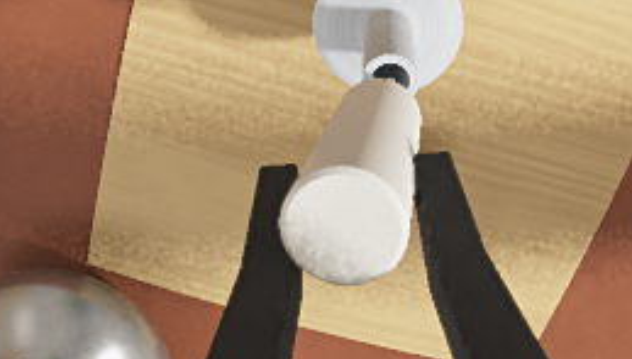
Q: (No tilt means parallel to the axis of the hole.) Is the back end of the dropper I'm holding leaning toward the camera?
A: Yes.
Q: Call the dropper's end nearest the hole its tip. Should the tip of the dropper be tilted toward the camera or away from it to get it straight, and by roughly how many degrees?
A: Toward the camera, 11.0°
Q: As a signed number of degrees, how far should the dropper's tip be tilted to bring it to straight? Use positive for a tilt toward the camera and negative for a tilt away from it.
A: +11.0°
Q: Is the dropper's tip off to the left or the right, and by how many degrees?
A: The right, 4.0°
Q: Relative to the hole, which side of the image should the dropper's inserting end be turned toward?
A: Left
